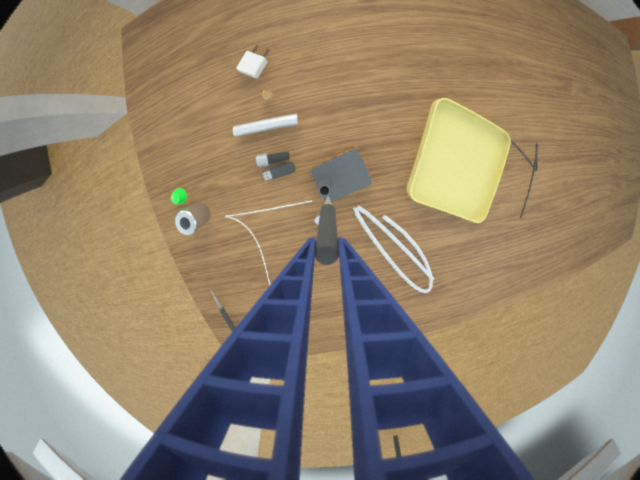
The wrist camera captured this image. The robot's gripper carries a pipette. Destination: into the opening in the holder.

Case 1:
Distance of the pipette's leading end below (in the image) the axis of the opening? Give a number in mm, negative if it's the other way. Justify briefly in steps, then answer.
Tip at [328, 197], opening at [324, 190]
Gap along the axis ≈ 40.9 mm
Pushed straight in, it lands at [327, 189]
Its miss has a component of 1.4 px up in the image
Scale that way ≈ 0.88 px/mm
Offset = 1.4 / 0.88 = 1.6 mm
=> -1.6

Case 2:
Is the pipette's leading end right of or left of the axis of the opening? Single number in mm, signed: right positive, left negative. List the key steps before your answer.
Tip at [328, 197], opening at [324, 190]
Gap along the axis ≈ 40.9 mm
Pushed straight in, it lands at [327, 189]
Its miss has a component of 3.4 px right
Scale that way ≈ 0.91 px/mm
Offset = 3.4 / 0.91 = 3.7 mm
=> 3.7

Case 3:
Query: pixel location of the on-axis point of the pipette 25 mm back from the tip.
[327, 203]

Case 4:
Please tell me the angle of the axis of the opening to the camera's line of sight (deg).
11

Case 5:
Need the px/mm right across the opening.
0.9

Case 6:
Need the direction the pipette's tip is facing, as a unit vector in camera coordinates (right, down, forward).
[0.01, -0.38, 0.92]

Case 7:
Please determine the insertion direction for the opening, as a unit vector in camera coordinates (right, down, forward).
[0.00, -0.38, 0.92]

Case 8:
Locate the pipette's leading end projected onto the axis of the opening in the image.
[324, 198]

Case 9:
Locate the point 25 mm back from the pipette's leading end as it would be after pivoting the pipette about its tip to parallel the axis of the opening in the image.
[328, 203]
